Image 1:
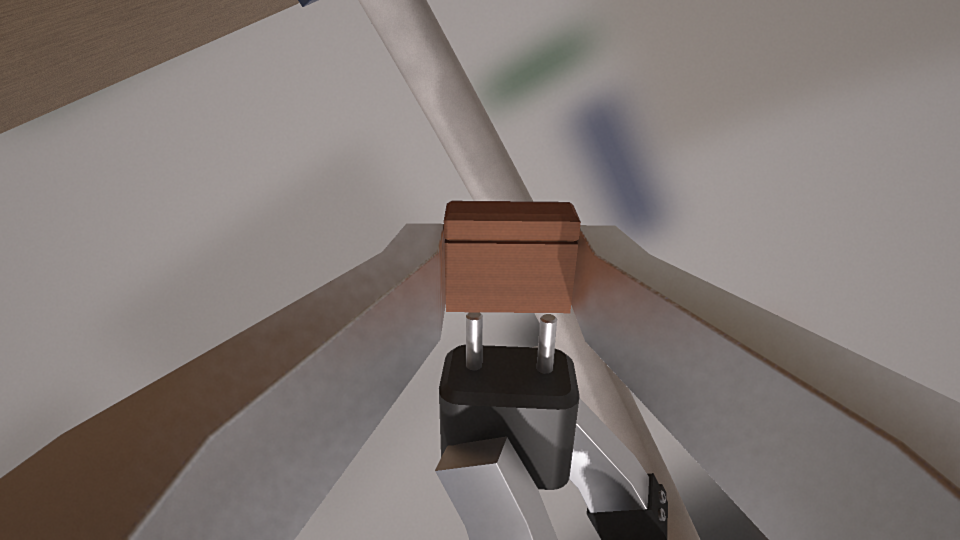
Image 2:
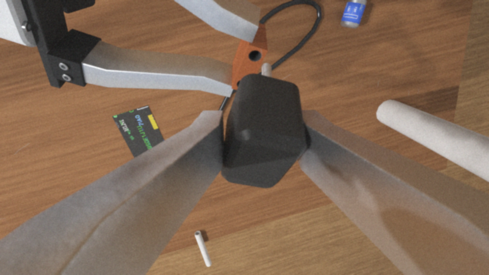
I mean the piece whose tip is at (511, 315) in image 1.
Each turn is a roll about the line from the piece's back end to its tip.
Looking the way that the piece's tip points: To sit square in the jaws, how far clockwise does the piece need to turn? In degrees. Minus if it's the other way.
-15.7
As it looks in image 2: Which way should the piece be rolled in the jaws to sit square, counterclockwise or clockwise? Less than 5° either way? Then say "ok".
Counterclockwise
